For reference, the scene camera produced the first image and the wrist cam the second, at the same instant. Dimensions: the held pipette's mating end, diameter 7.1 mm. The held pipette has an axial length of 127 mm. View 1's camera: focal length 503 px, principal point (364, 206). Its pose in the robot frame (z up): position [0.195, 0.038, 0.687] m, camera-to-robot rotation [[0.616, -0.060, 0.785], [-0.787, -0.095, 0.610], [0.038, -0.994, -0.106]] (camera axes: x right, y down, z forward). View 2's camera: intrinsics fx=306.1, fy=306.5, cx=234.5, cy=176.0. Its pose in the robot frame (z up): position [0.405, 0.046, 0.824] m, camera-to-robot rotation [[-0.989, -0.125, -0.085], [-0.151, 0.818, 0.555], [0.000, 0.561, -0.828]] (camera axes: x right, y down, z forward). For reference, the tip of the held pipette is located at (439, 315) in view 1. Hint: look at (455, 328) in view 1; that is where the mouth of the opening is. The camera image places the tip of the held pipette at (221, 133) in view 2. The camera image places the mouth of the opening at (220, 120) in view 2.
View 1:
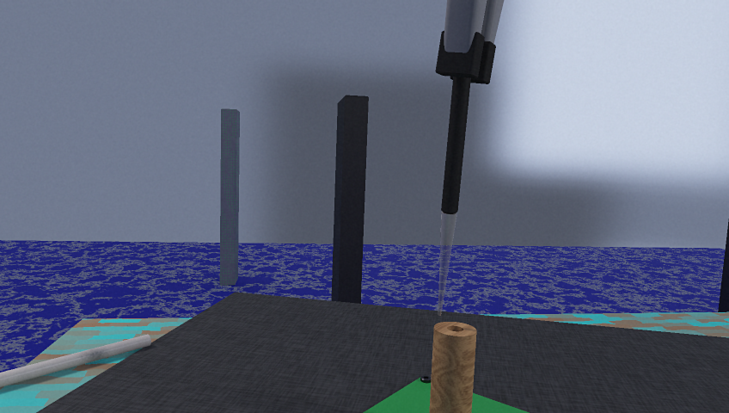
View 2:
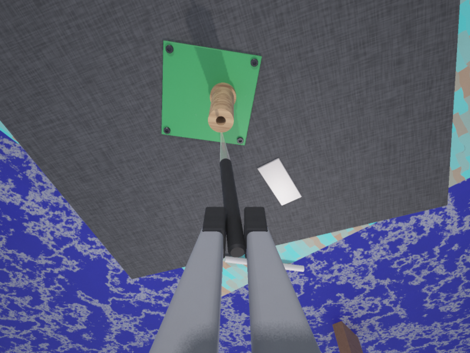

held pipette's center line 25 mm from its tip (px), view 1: (444, 264)
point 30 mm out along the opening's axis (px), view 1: (458, 265)
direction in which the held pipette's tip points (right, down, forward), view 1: [-0.06, 0.97, 0.22]
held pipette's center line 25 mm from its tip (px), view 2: (223, 146)
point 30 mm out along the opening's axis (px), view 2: (219, 139)
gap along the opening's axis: 5.0 mm
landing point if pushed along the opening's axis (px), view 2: (221, 130)
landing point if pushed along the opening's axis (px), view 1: (438, 325)
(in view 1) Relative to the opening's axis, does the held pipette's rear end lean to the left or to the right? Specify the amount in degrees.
2° right
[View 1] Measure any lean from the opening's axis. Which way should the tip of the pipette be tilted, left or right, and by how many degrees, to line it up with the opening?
Right, 2 degrees
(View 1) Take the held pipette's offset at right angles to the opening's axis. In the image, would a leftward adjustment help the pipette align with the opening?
No
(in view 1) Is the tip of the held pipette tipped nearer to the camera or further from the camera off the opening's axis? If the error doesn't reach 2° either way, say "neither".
further
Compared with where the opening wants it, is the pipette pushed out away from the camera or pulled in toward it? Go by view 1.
Pushed out
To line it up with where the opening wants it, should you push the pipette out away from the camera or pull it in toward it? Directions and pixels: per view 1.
Pull in
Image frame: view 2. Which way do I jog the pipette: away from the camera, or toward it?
toward
